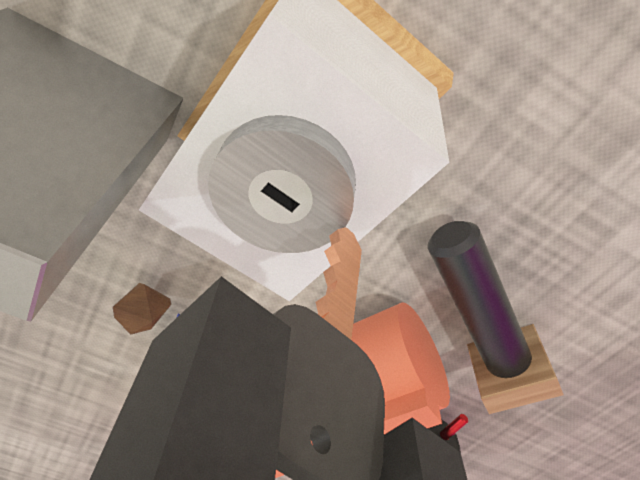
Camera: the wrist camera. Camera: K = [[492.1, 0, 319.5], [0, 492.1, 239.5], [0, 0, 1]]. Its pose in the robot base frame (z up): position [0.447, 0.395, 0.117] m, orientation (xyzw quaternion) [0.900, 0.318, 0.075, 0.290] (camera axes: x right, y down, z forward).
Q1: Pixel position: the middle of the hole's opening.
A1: (280, 197)
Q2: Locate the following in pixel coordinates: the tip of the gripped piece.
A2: (345, 233)
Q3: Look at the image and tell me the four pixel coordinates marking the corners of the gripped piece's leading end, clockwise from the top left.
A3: (337, 233), (346, 227), (354, 233), (345, 240)
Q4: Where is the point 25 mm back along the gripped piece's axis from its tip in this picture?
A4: (332, 316)
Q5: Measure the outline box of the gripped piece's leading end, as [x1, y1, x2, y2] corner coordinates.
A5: [337, 227, 354, 240]
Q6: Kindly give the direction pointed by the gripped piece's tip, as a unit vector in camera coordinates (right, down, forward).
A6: [0.14, -0.61, 0.78]
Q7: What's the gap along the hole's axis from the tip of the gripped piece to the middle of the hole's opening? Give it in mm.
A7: 1 mm
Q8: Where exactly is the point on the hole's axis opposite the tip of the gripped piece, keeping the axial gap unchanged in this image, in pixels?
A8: (279, 201)
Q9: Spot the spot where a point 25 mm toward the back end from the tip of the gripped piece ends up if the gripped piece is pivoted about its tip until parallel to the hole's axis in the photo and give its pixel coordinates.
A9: (335, 319)
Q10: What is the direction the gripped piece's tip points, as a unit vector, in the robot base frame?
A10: [0.04, 0.10, -0.99]
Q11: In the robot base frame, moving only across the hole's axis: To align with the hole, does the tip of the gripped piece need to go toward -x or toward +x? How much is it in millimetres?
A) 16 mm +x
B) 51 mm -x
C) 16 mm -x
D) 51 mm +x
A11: C
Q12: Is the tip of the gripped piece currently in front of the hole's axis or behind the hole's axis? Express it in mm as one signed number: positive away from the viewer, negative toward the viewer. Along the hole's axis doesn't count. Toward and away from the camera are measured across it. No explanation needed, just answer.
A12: 5
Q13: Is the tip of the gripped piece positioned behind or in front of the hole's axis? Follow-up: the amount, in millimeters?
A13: behind, 5 mm
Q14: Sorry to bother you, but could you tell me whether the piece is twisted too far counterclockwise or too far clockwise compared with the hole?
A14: Clockwise
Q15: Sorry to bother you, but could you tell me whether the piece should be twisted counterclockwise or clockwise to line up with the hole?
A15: Counterclockwise
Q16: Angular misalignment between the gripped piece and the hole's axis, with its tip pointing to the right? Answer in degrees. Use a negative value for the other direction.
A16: 2
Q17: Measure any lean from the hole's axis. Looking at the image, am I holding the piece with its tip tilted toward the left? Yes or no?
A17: No
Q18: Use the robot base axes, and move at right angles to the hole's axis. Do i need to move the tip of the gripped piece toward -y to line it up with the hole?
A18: yes
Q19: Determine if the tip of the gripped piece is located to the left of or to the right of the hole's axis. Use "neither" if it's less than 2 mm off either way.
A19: right
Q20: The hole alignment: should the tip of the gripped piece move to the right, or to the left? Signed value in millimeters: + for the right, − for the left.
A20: -16
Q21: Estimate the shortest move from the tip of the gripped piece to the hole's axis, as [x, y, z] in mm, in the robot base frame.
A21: [-16.1, -2.8, -0.3]
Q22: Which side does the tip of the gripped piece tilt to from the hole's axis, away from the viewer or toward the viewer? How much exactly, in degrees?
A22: away, 1°
